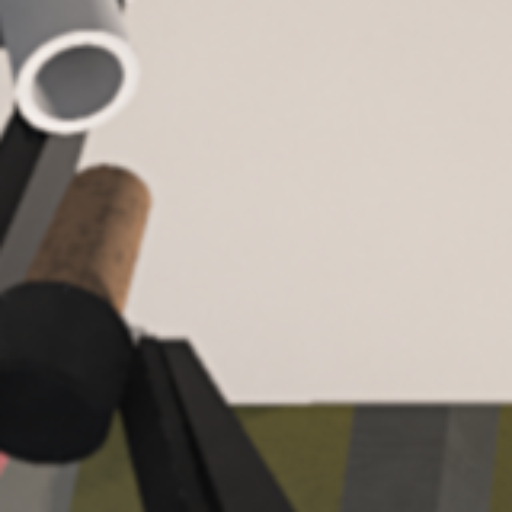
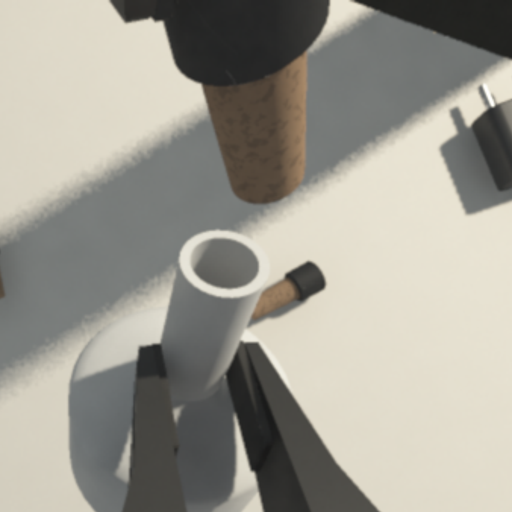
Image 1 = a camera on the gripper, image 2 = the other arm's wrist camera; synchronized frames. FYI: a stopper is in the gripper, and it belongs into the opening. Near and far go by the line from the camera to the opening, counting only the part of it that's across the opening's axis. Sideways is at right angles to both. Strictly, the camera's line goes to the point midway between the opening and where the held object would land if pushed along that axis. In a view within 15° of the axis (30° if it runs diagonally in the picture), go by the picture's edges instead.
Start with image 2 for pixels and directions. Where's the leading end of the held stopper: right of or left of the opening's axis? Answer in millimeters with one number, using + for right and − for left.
2.1
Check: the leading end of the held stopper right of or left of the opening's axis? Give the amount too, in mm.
right, 2.1 mm
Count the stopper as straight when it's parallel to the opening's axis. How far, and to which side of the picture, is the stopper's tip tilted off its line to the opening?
18° to the right
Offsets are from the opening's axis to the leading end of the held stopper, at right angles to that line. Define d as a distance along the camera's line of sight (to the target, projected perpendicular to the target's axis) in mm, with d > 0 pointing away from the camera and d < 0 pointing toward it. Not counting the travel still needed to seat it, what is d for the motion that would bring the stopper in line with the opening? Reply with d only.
1.1
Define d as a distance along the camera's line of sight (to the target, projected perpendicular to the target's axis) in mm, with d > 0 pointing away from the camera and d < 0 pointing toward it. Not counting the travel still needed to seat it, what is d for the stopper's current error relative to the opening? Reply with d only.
-1.1
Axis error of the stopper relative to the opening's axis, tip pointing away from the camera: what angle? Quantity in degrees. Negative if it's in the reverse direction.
16
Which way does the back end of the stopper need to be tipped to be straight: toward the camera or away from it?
The back end needs to be tipped away from the camera.
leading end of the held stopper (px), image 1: [108, 198]
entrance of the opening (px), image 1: [77, 83]
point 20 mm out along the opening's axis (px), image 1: [101, 170]
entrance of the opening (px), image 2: [224, 262]
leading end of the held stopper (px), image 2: [266, 174]
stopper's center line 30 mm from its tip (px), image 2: [244, 12]
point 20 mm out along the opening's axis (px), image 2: [250, 183]
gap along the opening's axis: 23.3 mm
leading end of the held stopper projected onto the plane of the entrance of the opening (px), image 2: [233, 269]
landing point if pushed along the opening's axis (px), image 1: [79, 95]
